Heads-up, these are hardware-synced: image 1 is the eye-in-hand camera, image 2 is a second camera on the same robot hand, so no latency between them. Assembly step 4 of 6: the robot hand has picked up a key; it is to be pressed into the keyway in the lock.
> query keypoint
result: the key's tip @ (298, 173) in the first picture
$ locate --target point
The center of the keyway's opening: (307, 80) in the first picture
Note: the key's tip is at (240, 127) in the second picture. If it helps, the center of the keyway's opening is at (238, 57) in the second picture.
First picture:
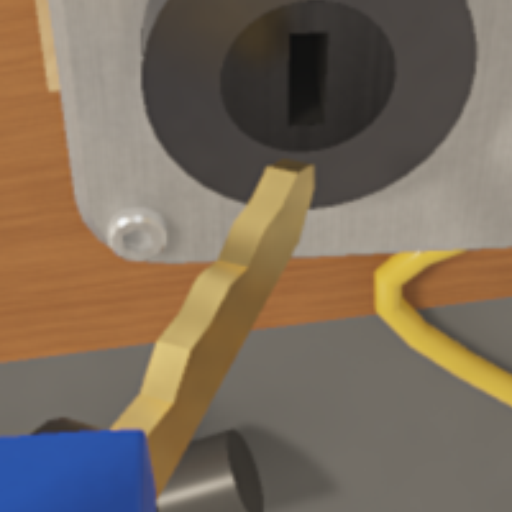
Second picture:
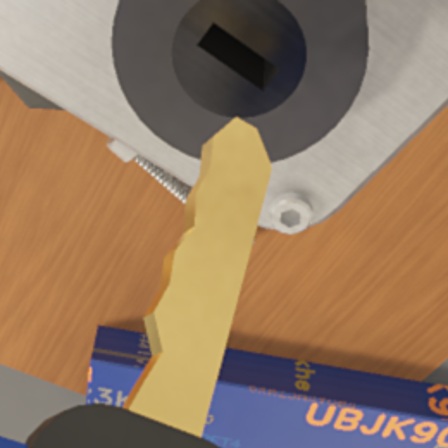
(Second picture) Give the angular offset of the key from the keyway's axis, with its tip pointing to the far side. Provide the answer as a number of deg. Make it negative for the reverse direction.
-24
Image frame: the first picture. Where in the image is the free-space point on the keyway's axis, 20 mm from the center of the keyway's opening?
(330, 250)
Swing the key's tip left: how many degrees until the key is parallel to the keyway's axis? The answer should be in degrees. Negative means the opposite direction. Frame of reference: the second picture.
10
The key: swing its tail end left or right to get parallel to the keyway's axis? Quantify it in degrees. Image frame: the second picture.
right, 10°
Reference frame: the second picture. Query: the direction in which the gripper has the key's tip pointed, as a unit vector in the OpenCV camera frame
[0.25, -0.94, 0.25]
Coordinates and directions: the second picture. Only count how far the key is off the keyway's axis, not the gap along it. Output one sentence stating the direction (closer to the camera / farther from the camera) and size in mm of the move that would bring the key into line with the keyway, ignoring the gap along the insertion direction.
Move it 2.0 mm closer to the camera.
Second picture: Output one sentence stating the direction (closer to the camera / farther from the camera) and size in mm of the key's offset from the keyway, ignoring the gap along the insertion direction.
The key is 2.0 mm farther from the camera.
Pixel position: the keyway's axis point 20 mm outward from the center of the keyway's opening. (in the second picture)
(228, 176)
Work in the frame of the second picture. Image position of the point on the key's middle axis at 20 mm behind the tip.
(187, 316)
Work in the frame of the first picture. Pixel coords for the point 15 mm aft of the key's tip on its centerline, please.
(217, 314)
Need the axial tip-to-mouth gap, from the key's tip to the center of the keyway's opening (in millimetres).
9.4 mm
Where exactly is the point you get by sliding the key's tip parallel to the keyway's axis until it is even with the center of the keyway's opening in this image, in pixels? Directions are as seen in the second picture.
(244, 76)
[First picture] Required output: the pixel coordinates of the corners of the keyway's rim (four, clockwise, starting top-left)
(289, 33), (328, 31), (324, 123), (287, 125)
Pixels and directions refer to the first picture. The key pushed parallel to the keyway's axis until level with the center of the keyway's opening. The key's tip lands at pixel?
(290, 99)
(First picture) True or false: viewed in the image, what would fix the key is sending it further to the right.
True
